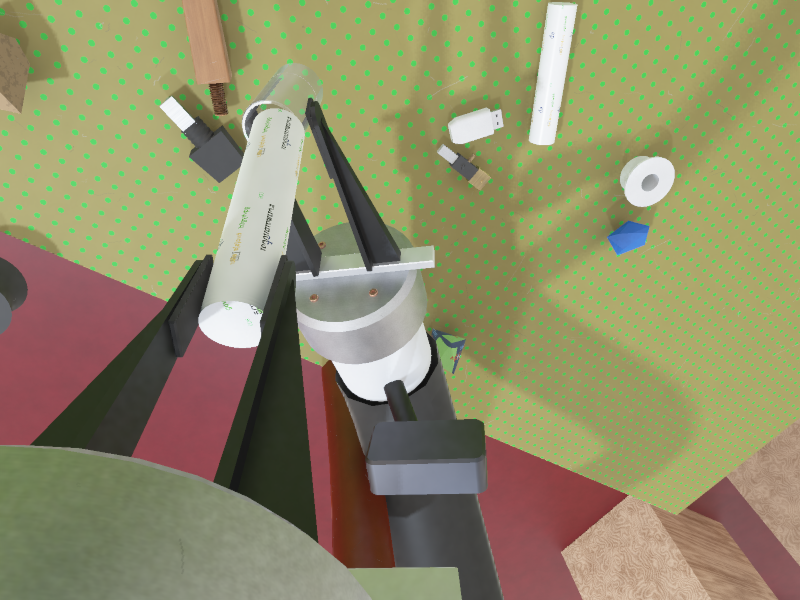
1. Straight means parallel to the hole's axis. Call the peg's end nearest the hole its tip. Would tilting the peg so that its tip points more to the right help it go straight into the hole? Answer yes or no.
yes

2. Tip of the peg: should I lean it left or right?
Right.

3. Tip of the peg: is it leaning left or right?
Left.

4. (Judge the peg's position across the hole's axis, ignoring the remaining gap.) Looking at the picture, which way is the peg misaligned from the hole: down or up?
Up

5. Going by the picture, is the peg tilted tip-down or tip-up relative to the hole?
tip-up

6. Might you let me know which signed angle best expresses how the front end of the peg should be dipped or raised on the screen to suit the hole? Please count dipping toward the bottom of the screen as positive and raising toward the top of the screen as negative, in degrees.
+9°

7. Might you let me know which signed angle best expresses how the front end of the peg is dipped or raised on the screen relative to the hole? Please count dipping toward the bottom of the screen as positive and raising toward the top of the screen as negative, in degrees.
-9°

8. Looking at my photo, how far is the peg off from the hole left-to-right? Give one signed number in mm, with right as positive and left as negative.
+5.2 mm

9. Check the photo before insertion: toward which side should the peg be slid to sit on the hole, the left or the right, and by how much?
The left, 5.2 mm
